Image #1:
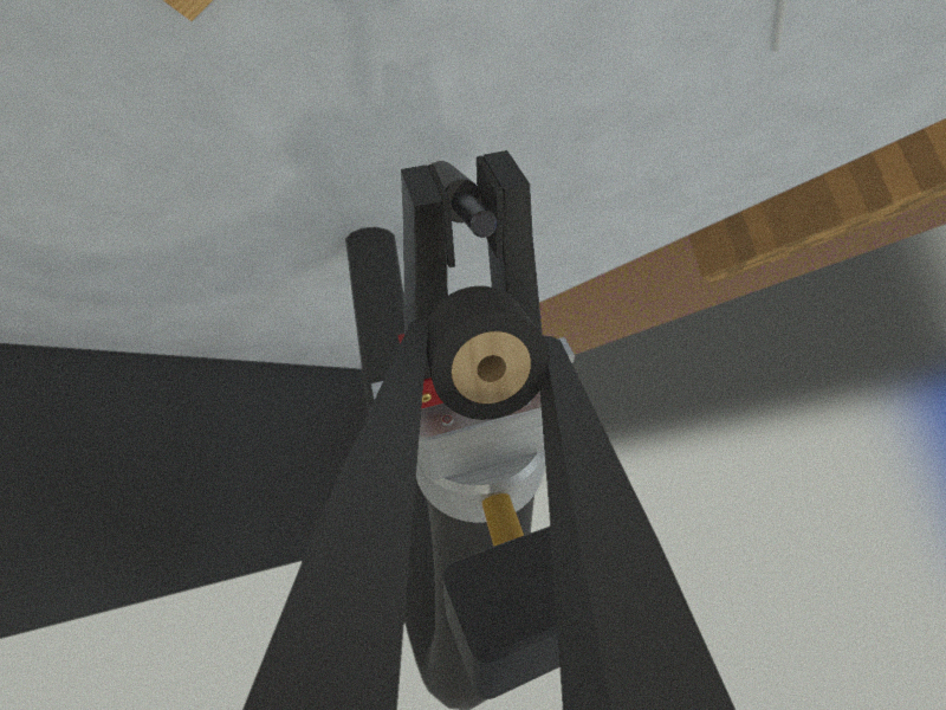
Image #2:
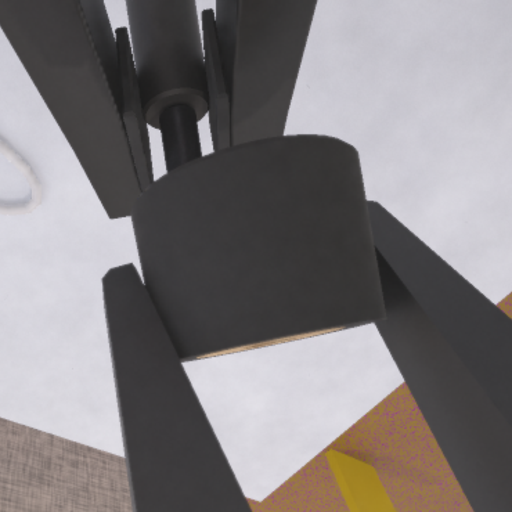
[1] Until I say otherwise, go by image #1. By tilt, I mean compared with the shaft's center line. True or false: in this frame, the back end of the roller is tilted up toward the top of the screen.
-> True

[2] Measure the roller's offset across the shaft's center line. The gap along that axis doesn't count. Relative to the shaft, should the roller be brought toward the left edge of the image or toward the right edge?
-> It should be brought toward the right edge.

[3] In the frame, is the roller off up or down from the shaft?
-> down

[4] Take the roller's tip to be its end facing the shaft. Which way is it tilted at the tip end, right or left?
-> right

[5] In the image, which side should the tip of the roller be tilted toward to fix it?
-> Left

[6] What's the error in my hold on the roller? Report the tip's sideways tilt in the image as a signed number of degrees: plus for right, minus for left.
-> 3°
